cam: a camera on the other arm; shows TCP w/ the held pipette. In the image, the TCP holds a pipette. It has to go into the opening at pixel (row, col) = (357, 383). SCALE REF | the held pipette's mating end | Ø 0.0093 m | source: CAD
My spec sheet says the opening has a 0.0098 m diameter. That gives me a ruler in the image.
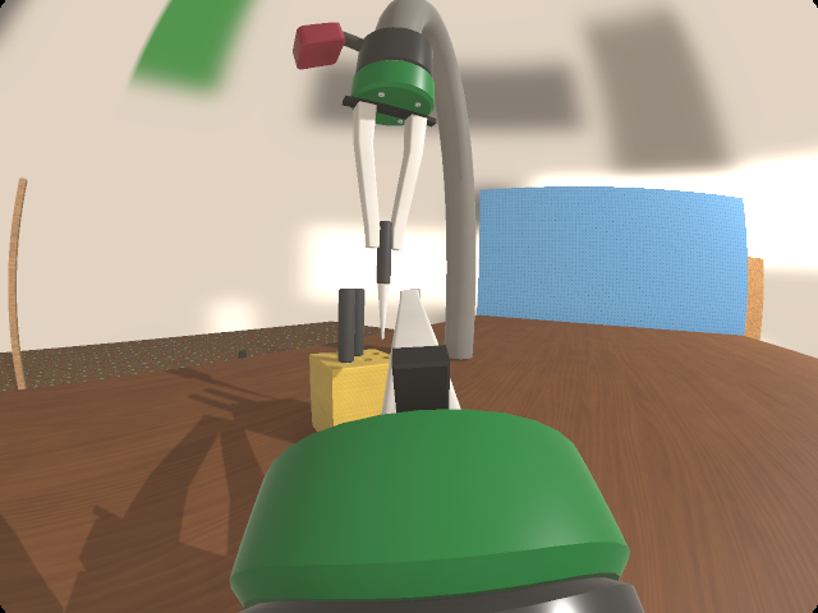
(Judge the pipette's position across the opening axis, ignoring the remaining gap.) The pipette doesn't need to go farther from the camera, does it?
No, it doesn't.

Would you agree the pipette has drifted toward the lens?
No

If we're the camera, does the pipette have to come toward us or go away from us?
toward us
